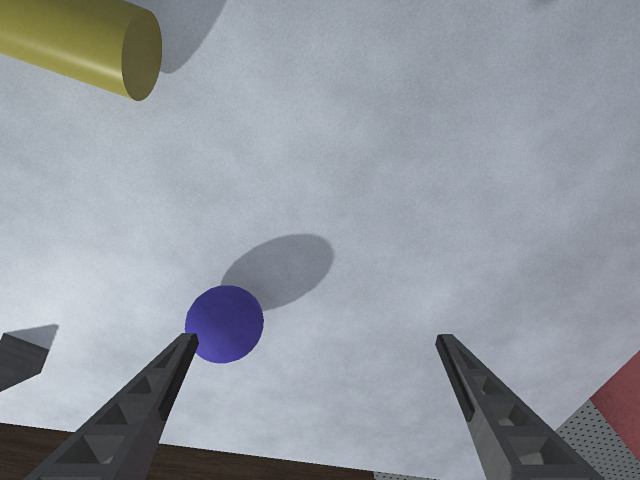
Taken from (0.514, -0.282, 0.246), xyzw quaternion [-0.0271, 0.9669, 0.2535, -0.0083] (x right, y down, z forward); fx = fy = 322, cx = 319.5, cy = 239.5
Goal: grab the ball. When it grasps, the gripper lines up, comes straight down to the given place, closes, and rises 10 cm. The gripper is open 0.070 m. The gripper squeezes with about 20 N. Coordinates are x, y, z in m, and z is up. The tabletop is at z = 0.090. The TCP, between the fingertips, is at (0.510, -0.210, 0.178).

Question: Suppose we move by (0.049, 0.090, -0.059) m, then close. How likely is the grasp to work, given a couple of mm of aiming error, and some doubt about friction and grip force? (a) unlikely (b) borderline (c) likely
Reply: a

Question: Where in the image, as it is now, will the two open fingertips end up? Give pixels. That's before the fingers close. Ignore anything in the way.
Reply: (166, 369) and (285, 370)

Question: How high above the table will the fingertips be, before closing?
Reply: 0.029 m
